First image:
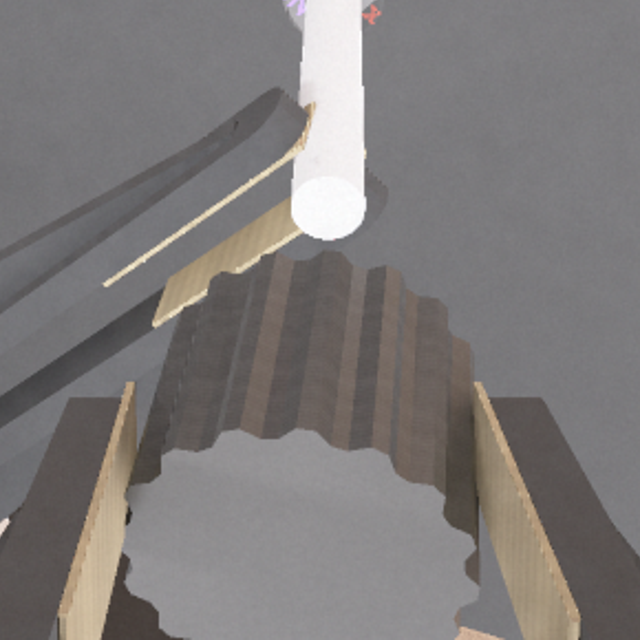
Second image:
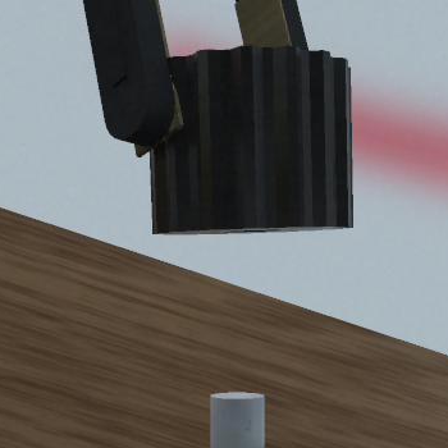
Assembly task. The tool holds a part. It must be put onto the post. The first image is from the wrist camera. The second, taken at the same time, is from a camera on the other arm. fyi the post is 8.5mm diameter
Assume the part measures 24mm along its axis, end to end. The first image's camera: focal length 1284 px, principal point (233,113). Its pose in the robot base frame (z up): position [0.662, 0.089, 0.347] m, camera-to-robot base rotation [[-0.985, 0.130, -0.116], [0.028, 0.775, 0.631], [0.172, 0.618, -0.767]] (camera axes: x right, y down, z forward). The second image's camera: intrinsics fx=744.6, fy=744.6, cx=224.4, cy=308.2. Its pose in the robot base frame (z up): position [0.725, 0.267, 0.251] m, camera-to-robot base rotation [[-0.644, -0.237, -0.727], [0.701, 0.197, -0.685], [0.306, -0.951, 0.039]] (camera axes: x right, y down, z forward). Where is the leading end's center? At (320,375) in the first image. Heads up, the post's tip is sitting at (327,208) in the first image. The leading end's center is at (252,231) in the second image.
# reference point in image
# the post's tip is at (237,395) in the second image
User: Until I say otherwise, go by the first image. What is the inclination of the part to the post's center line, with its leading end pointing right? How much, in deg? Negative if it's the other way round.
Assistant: +4

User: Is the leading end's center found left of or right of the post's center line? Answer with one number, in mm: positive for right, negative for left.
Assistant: 0

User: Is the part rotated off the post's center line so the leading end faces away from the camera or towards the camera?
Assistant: Towards

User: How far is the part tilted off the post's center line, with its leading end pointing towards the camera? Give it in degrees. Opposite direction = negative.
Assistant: +2

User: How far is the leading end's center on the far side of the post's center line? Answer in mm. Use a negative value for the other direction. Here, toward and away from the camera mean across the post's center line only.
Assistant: +3

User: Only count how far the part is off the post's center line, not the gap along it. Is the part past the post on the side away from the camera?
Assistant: Yes
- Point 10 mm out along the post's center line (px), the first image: (326,257)
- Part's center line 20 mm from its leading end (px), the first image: (298,532)
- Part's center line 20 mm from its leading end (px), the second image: (248,97)
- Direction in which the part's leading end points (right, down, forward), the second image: [0.03, 1.00, 0.08]
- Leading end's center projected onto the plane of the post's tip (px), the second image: (252,397)
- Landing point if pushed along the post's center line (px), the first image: (324,233)

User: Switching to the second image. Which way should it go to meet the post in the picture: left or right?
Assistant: Left

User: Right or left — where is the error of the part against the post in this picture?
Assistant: Right
